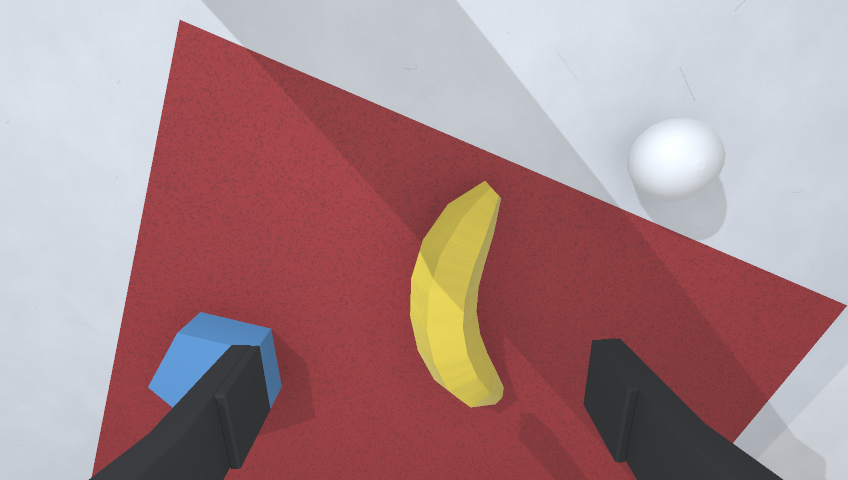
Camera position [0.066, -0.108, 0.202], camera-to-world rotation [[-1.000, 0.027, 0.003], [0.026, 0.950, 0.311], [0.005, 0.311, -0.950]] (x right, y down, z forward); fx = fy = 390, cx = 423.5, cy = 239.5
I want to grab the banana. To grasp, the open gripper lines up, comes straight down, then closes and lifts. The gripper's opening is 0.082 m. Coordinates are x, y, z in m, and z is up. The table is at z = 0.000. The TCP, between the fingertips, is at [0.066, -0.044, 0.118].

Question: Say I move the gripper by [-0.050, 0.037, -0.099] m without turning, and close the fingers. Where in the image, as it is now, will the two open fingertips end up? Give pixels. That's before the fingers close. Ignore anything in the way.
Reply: [443, 312] and [599, 309]

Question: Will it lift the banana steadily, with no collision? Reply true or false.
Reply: false

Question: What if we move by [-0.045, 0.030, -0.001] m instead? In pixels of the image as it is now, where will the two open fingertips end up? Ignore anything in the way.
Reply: [443, 461] and [734, 456]

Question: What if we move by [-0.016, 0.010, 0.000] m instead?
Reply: [331, 408] and [642, 403]

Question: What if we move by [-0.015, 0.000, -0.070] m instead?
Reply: [363, 270] and [555, 267]
